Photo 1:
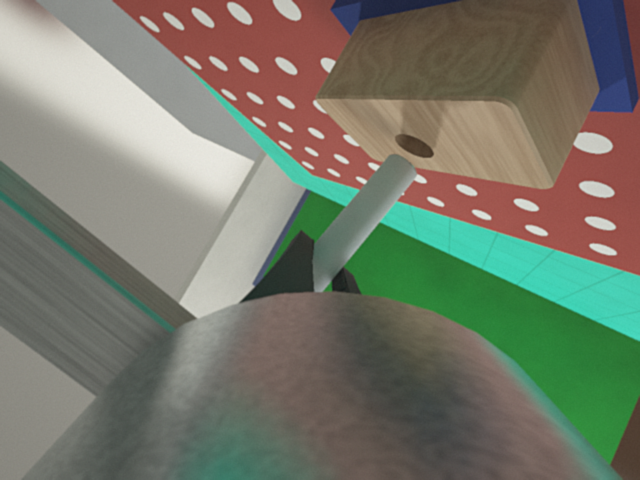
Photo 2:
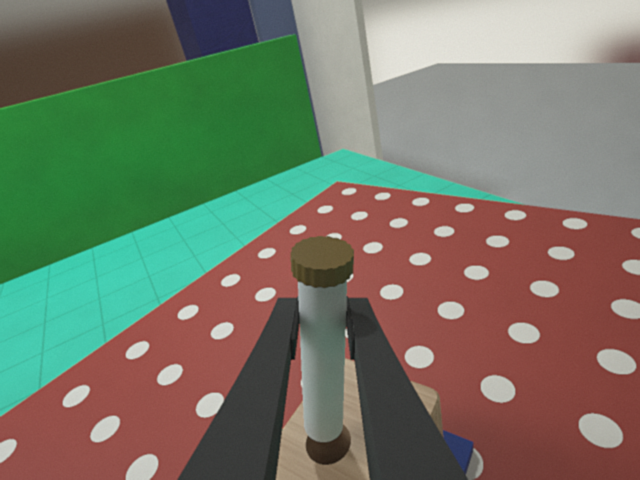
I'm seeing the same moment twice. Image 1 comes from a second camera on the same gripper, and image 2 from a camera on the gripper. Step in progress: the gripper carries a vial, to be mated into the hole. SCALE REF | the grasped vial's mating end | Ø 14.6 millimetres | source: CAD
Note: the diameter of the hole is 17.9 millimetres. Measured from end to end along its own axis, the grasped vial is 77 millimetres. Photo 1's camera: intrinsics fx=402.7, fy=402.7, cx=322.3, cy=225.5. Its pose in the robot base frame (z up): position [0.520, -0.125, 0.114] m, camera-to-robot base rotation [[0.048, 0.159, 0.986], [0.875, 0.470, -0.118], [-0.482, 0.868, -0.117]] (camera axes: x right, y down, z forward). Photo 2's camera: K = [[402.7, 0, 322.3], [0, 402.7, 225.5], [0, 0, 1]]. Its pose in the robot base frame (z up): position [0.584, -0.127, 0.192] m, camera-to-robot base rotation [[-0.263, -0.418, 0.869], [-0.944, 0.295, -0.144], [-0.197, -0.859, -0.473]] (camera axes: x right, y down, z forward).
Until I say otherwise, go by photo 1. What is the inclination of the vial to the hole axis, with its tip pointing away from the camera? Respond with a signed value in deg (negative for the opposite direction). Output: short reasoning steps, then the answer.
If it were straight, the vial would be seen about 70° from end-on
It's seen about 69° from end-on
Its back end leans 70 - 69 = 1° towards the camera, so its tip points away from the camera
=> 1
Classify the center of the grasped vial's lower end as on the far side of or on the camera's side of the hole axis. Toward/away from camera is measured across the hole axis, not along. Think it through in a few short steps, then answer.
Photo 1: tip at (403, 164), hole at (414, 146)
Photo 2: tip at (323, 425), hole at (328, 441)
Let g be the gap along the axis, d the offset away from photo 1's camera, and s the offset to the right in photo 1
s ≈ -0.2 mm
In photo 1 it looks 8.4 mm out along the axis: 0.92 g + 0.38 d = 8.4
In photo 2 it looks 5.6 mm out along the axis: 0.57 g + 0.82 d + 0.01 s = 5.6
Solving: g = 8.8 mm, d = 0.7 mm
=> far side
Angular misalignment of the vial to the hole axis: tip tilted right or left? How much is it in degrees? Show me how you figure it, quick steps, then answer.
Tip at (403, 164)
50 mm back along its center line: (327, 256)
If it were straight, that would be at (347, 269)
The difference has a component of 23.3 px left
At about 2.48 px/mm, that's 23.3 / 2.48 = 9.4 mm
Its back end leans asin(9.4 / 50) = 11° that way, so its tip points right
=> 11 degrees right
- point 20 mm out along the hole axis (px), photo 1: (392, 187)
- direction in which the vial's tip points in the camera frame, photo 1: [0.64, -0.76, 0.13]
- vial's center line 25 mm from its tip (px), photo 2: (323, 378)
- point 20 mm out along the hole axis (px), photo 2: (317, 408)
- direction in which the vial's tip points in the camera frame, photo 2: [0.01, 0.88, 0.47]
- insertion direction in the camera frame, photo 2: [0.20, 0.86, 0.47]
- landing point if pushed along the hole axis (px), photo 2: (328, 439)
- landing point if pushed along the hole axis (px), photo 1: (413, 146)
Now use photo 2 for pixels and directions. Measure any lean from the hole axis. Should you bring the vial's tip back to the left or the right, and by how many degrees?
The right, 11°
